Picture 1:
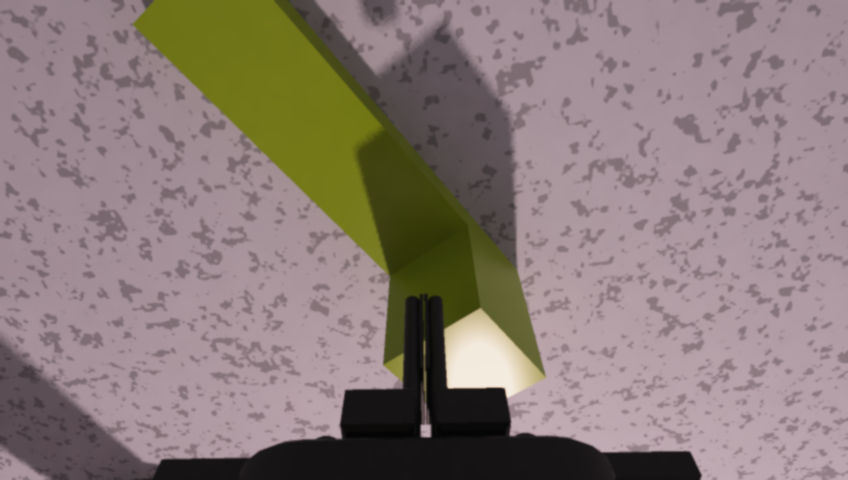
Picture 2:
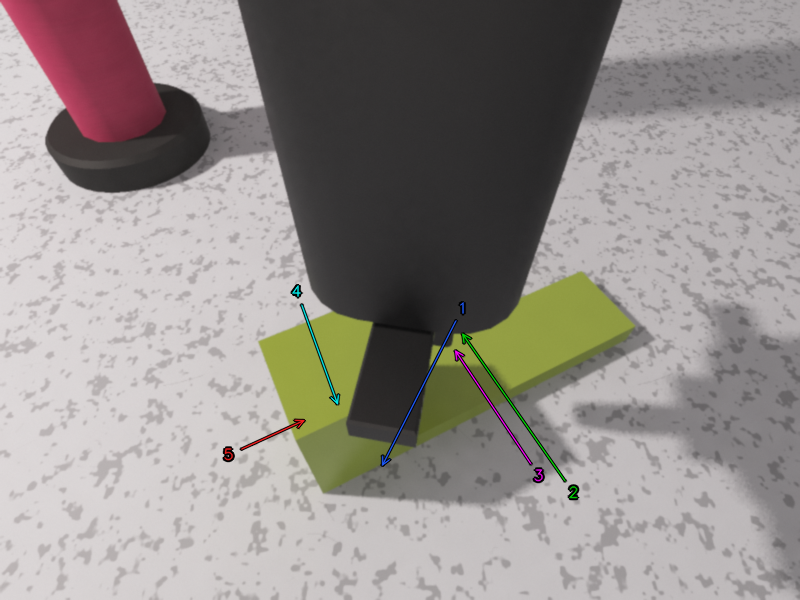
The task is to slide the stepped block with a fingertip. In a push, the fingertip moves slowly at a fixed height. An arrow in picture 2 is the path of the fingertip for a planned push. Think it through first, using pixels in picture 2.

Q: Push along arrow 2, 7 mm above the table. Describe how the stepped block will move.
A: Center of mass: [413, 379]
Path: [565, 480] to [462, 334]
Looking along the push, its line passes 33 mm right of the center of mass.
Pushing on the right turns it counterclockwise.
Answer: It slides, and turns counterclockwise by about 35° (seen from above).
